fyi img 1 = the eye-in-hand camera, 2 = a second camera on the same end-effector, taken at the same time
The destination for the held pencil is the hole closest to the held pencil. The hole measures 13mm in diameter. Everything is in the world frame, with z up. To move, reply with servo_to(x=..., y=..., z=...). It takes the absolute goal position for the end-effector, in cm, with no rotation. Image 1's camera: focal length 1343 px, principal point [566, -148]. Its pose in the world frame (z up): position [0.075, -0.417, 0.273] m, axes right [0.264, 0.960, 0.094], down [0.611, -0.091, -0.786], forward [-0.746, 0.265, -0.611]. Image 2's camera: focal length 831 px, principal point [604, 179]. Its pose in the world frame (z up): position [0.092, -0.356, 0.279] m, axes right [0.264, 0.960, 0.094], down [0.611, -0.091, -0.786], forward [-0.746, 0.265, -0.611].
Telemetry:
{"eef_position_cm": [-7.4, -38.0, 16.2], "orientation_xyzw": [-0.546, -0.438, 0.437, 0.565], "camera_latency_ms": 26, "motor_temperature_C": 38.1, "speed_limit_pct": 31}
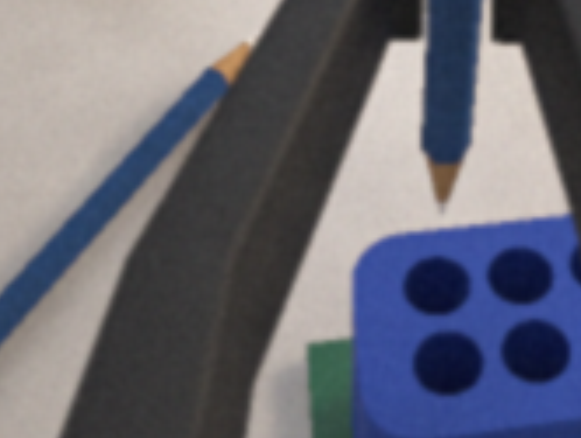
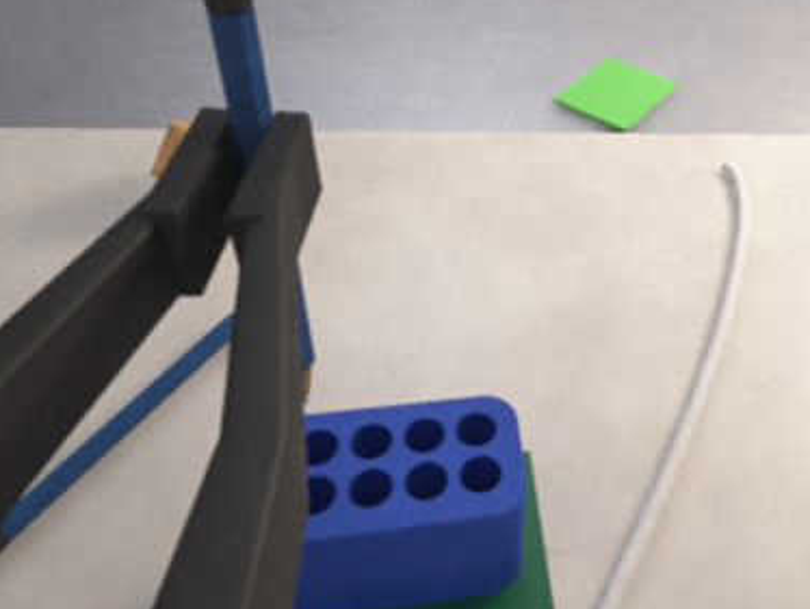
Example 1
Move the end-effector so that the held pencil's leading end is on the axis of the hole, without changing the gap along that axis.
servo_to(x=-7.5, y=-38.0, z=16.2)
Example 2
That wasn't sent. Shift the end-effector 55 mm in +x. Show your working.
Now at [-7.4, -38.0, 16.2]
Move by [5.5, 0.0, 0.0]
x: -7.4 + 5.5 = -1.9
y: -38.0 + 0.0 = -38.0
z: 16.2 + 0.0 = 16.2
So: servo_to(x=-1.9, y=-38.0, z=16.2)
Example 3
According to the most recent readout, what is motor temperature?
38.1 C
